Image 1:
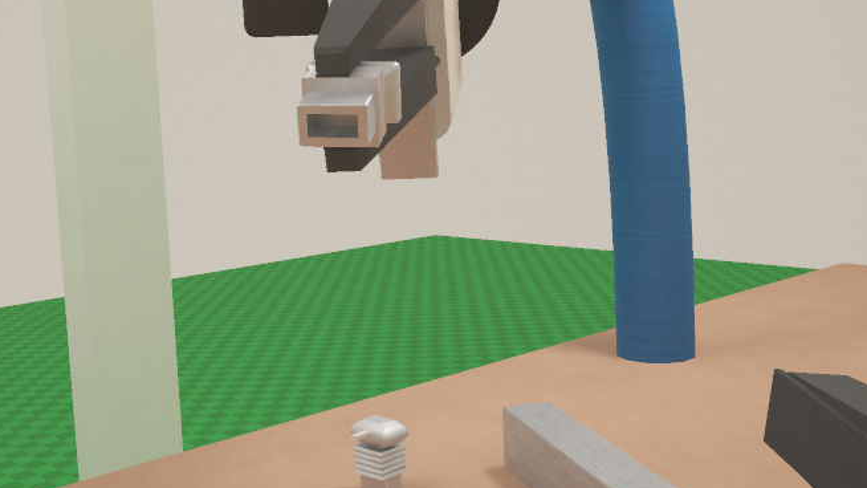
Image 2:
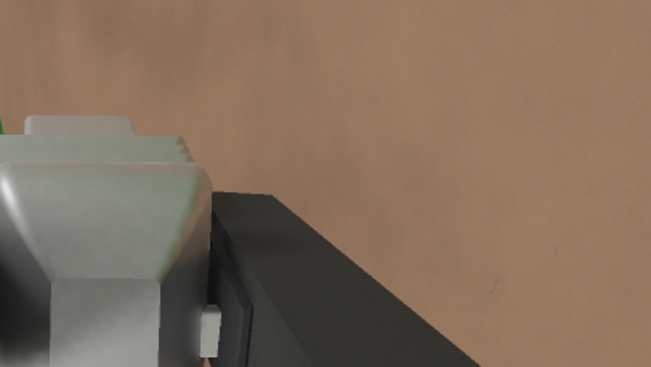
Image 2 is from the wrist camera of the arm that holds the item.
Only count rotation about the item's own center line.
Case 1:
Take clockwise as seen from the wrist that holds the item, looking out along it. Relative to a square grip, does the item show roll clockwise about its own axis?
No
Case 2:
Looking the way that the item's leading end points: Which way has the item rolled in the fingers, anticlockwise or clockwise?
Anticlockwise
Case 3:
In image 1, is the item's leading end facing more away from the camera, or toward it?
Toward
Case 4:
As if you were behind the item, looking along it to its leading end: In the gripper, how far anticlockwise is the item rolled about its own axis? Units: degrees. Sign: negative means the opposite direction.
+3
